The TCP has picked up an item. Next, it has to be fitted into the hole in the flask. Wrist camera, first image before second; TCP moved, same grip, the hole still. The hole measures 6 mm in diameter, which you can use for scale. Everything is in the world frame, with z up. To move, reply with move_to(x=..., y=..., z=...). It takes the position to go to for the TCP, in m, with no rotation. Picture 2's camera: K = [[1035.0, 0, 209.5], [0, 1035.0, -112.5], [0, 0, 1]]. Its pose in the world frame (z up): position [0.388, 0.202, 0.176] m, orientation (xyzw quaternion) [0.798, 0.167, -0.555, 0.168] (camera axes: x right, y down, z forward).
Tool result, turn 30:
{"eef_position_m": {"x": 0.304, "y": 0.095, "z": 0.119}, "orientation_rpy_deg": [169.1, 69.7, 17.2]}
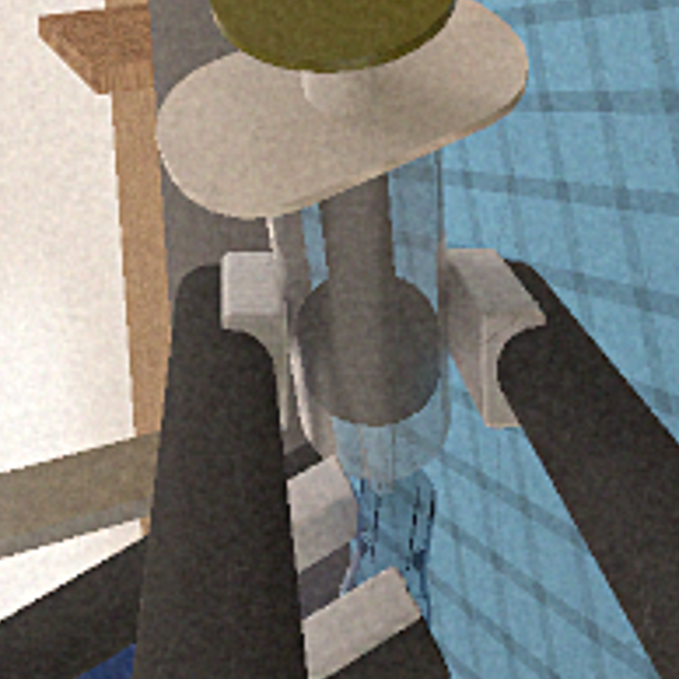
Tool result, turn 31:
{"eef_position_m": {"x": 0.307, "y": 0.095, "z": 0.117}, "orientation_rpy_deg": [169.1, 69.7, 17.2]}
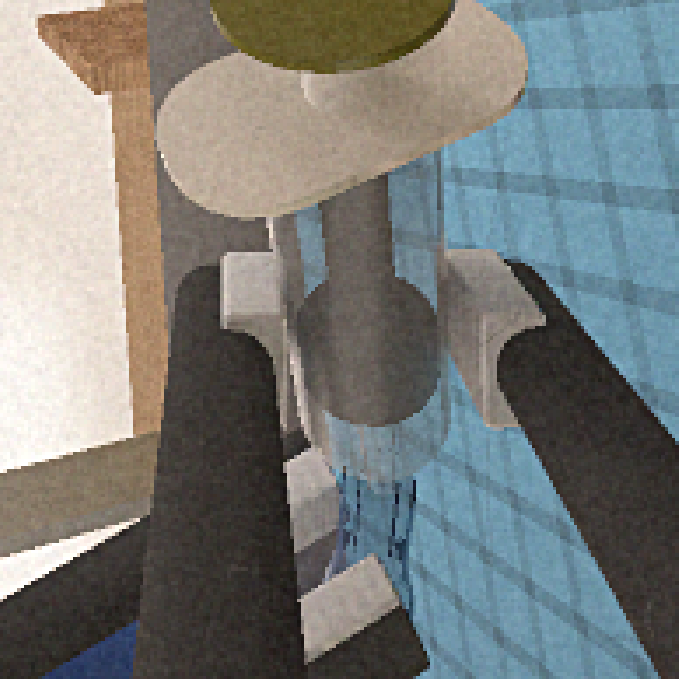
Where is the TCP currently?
{"x": 0.307, "y": 0.095, "z": 0.117}
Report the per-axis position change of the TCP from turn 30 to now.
{"x": 0.003, "y": 0.000, "z": -0.002}
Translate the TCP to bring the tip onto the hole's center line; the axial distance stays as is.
move_to(x=0.307, y=0.095, z=0.117)
